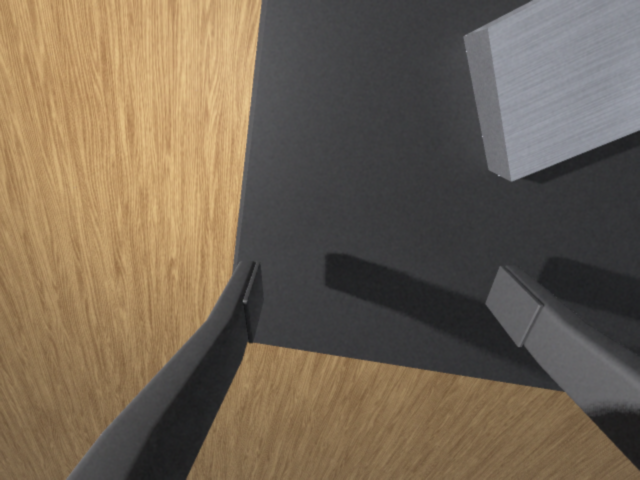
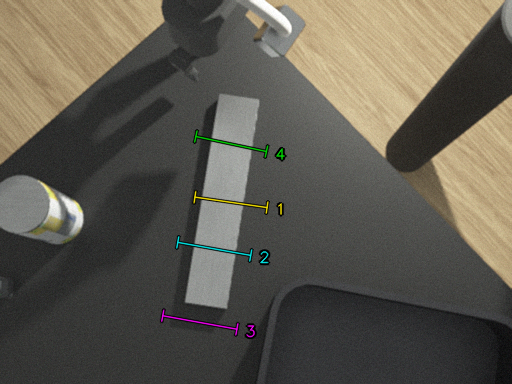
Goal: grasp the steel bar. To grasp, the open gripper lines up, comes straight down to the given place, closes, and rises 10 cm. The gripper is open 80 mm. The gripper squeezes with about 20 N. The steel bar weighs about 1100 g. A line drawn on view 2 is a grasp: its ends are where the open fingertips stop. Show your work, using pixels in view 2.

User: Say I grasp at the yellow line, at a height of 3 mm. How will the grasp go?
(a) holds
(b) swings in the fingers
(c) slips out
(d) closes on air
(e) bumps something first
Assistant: Open fingertips: (194, 197) and (267, 207)
Way in: clear.
The fingers overlap it by 11 mm from their tips.
Width at the pads: 44 mm
Once gripped, the pads press on it head-on.
Weight: about 1100 g
Center of mass: (223, 199), 1 mm horizontally from the middle of where it's gripped
The pads can hold that.
Answer: a
